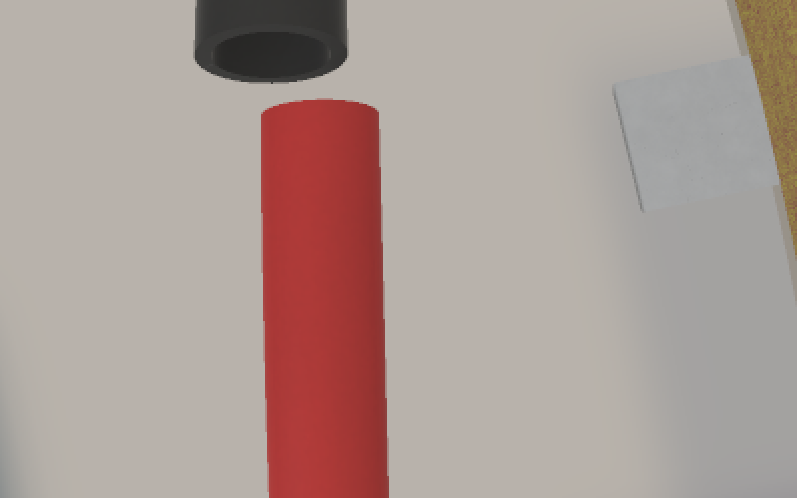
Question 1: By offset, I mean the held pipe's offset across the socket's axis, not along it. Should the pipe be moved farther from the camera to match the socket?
No
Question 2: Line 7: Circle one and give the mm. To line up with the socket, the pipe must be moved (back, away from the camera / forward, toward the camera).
Forward, toward the camera, 1.2 mm
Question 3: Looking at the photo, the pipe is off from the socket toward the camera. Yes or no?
No
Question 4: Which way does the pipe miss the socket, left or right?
right
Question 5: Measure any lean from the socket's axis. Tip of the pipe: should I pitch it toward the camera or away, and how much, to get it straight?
Away, 4°
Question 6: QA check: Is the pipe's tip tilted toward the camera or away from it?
The tip is tilted 4° toward the camera.
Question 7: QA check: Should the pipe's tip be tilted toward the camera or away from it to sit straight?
The tip should be tilted 4° away from the camera.
